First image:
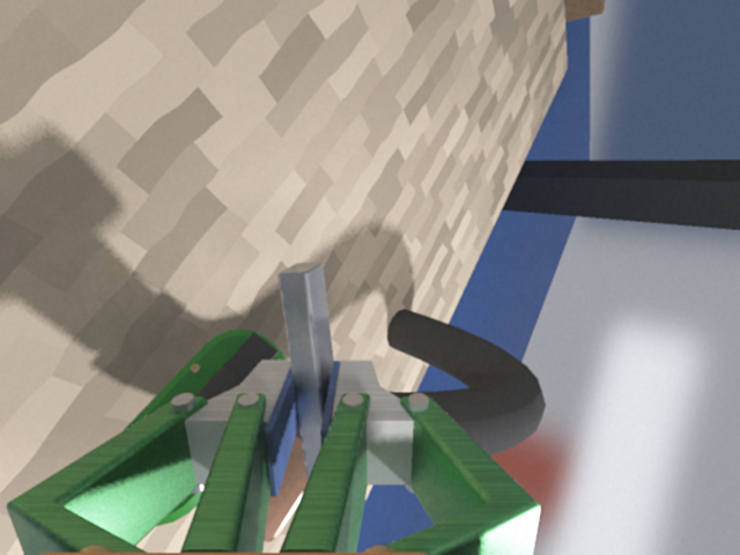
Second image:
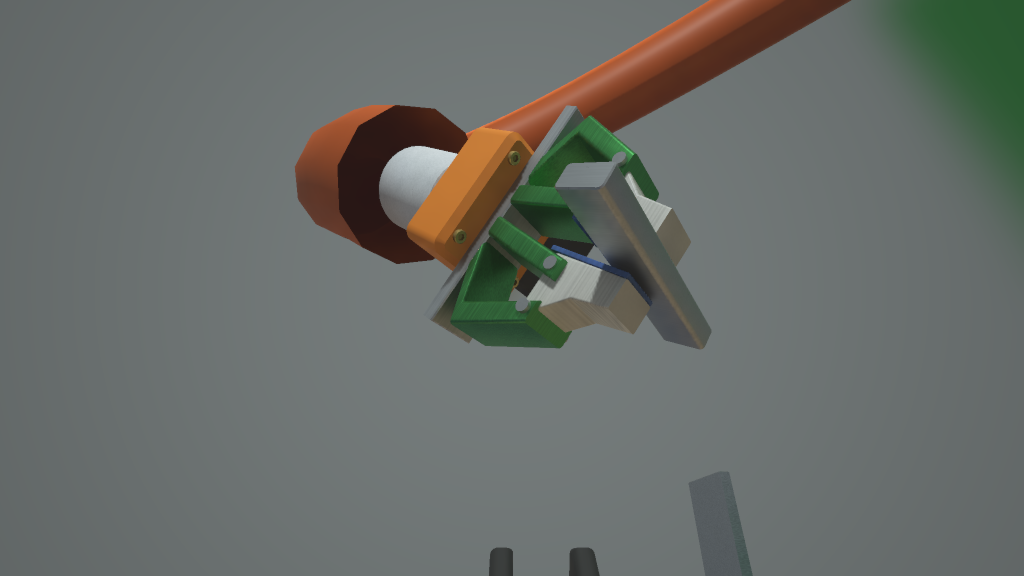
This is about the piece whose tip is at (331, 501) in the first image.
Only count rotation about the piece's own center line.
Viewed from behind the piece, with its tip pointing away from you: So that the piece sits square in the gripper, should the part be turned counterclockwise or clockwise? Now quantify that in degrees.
9° counterclockwise
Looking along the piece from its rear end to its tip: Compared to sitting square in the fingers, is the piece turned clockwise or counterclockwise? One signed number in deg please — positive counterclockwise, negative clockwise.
-9
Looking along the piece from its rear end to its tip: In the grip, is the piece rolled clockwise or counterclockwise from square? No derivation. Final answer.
clockwise
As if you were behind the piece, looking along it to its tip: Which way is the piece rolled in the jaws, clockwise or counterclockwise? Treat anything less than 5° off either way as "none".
clockwise
